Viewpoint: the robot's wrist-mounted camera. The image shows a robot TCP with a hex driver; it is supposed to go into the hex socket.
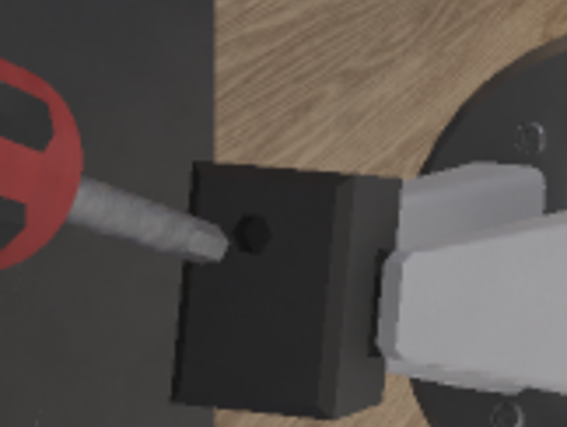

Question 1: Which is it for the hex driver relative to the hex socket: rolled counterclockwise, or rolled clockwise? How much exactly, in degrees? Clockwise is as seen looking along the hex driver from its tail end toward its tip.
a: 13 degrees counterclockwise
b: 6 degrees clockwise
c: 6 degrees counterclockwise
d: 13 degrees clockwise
a

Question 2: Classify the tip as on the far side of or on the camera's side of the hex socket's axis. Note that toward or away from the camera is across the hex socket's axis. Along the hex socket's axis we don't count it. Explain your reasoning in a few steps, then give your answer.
Tip at [209, 245], hex socket at [251, 234]
Gap along the axis ≈ 30.4 mm
Pushed straight in, it lands at [298, 241]
Its miss has a component of 46.9 px towards the camera
Scale that way ≈ 8.96 px/mm
Offset = 46.9 / 8.96 = 5.2 mm
So: Camera's side

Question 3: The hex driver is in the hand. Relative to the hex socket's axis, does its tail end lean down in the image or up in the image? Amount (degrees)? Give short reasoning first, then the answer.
Tip at [209, 245]
30 mm back along its center line: [94, 205]
If it were straight, that would be at [90, 250]
The difference has a component of 44.4 px up in the image
At about 12.62 px/mm, that's 44.4 / 12.62 = 3.5 mm
Its tail end leans asin(3.5 / 30) = 7° that way, so its tip points down in the image
So: 7 degrees up

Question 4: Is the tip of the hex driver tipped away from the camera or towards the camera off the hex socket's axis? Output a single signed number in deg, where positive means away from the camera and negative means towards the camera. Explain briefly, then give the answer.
Tip at [209, 245]
30 mm back along its center line: [94, 205]
If it were straight, that would be at [90, 250]
The difference has a component of 3.7 px towards the camera
At about 11.92 px/mm, that's 3.7 / 11.92 = 0.3 mm
Its tail end leans asin(0.3 / 30) = 1° that way, so its tip points away from the camera
So: 1

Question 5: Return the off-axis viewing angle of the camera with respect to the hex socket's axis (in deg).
17

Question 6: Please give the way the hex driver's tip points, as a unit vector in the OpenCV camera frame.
[0.18, 0.20, 0.96]

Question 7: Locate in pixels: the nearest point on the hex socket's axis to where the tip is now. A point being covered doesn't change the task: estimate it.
[156, 237]
